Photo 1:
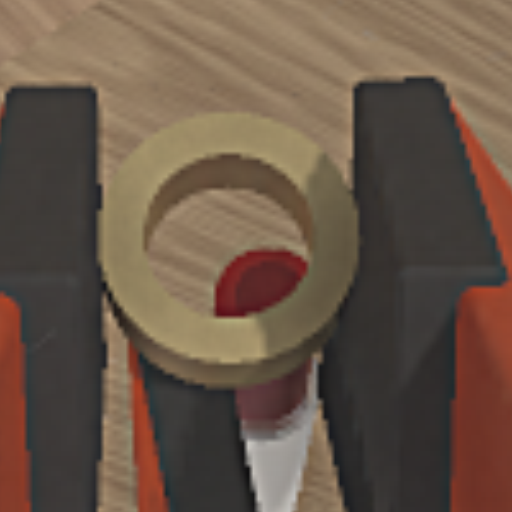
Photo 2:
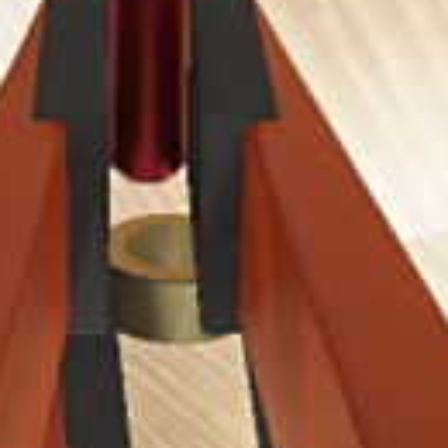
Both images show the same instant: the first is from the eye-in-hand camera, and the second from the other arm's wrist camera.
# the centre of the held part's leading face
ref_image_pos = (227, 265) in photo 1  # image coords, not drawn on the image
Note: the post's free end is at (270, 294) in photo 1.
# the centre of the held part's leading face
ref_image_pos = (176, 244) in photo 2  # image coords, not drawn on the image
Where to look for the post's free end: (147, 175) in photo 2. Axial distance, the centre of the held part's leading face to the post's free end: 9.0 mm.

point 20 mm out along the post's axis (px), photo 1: (278, 218)
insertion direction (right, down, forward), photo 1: [0.00, 0.33, 0.95]
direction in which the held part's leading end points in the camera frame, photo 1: [0.00, 0.33, 0.95]
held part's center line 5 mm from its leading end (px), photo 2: (175, 283)
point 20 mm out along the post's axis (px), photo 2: (146, 330)
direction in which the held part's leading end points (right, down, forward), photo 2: [0.00, -0.95, -0.30]
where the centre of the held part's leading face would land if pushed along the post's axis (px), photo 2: (177, 173)
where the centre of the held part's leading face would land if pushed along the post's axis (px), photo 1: (226, 297)
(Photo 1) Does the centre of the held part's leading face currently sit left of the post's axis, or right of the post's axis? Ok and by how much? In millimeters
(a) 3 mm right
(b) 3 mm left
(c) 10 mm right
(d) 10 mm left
b
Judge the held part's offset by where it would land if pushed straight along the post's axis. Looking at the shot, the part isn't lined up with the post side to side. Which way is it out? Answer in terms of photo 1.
Left
